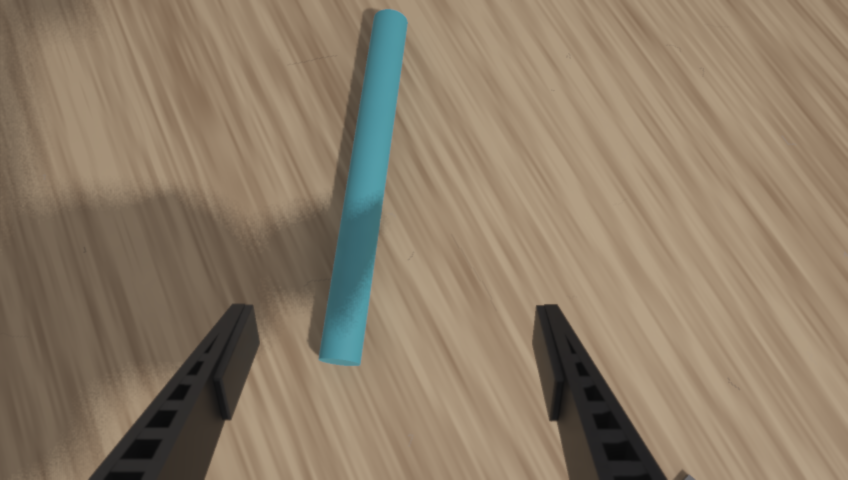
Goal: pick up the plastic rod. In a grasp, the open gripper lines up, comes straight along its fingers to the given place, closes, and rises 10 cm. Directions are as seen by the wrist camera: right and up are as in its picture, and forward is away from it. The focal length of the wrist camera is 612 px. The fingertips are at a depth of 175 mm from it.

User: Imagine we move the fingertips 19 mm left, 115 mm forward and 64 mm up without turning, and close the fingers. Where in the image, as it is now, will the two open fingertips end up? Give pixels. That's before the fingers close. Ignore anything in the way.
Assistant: (283, 156) and (449, 156)

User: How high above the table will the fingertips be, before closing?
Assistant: 14 mm

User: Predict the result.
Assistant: It's held firmly, and lifts cleanly.

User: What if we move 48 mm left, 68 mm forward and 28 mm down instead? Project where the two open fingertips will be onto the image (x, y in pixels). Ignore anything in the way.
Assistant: (184, 371) and (382, 372)

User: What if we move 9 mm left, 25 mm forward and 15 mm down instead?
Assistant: (248, 359) and (490, 359)

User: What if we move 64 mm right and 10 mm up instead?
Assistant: (479, 289) and (756, 289)

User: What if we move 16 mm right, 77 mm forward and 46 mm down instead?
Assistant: (348, 409) and (540, 409)
